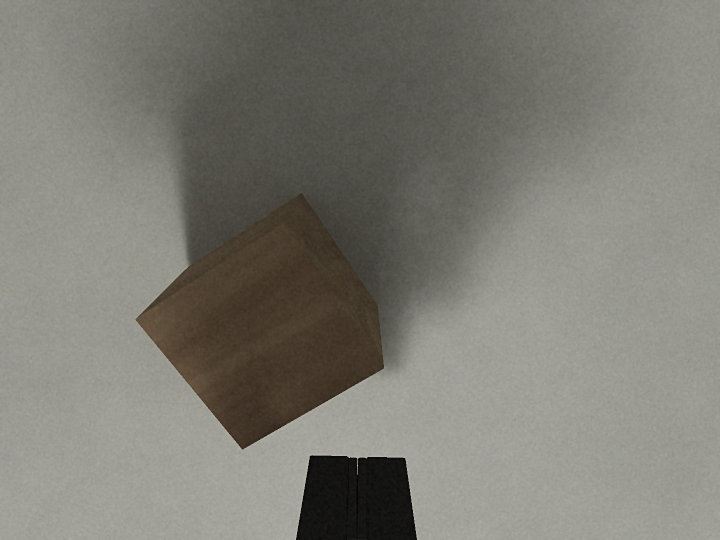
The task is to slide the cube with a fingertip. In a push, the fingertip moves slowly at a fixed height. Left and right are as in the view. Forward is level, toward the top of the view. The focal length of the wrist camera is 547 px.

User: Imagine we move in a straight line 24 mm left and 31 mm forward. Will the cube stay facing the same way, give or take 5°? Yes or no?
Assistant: No

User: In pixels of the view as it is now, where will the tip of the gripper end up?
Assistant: (254, 356)

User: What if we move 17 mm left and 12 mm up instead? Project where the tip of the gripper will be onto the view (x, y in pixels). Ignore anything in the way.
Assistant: (281, 503)

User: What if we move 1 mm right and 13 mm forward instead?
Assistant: (359, 423)

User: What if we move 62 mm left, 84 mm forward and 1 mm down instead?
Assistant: (56, 121)
